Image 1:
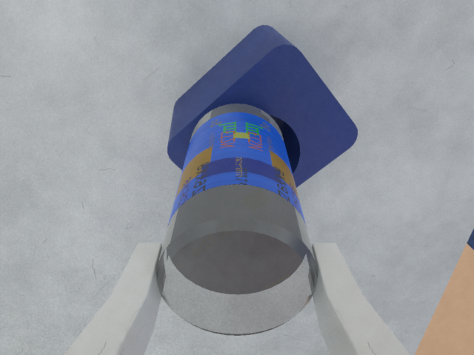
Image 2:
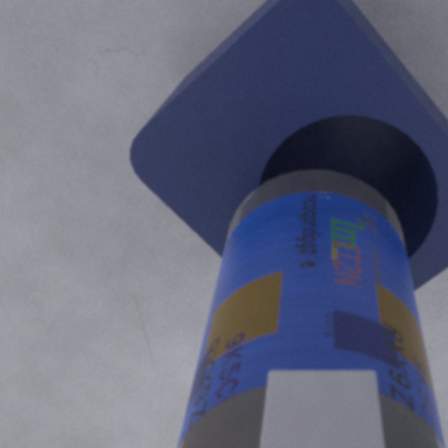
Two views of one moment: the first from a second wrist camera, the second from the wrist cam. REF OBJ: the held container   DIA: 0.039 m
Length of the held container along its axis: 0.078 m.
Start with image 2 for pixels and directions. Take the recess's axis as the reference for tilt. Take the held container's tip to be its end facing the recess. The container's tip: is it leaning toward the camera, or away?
toward
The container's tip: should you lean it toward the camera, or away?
away
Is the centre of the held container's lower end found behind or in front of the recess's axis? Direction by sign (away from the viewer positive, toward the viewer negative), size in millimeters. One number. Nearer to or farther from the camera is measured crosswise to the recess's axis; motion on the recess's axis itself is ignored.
8.2
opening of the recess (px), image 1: (255, 156)
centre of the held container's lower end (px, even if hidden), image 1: (237, 146)
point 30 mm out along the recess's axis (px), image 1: (266, 193)
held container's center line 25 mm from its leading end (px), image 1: (237, 176)
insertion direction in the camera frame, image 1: [-0.09, -0.50, 0.86]
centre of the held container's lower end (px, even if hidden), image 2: (315, 244)
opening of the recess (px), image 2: (347, 203)
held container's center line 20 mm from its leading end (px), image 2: (314, 298)
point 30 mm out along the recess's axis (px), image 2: (353, 269)
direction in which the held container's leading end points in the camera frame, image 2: [0.00, -0.52, 0.86]
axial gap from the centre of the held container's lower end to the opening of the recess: 3.6 mm
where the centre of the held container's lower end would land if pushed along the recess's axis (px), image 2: (315, 237)
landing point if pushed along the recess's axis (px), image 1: (236, 142)
